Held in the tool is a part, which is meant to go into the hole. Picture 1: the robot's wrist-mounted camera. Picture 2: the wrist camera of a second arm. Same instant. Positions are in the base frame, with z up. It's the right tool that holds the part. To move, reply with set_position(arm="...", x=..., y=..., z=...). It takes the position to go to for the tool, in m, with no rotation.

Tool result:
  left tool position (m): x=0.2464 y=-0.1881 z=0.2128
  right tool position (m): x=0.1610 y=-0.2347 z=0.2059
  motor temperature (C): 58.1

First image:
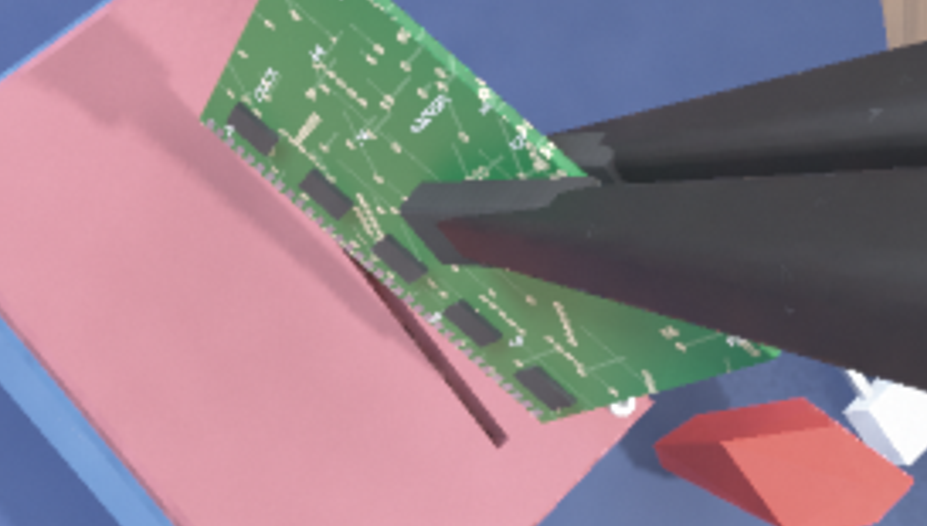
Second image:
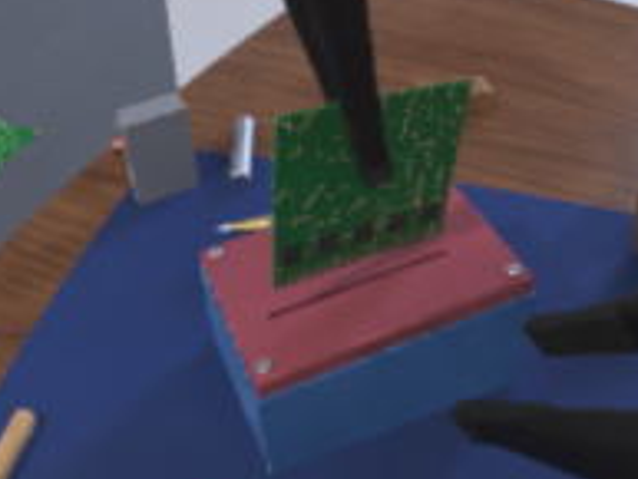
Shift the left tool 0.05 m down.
set_position(arm="left", x=0.2464, y=-0.1881, z=0.1628)

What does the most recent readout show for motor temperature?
58.1 C
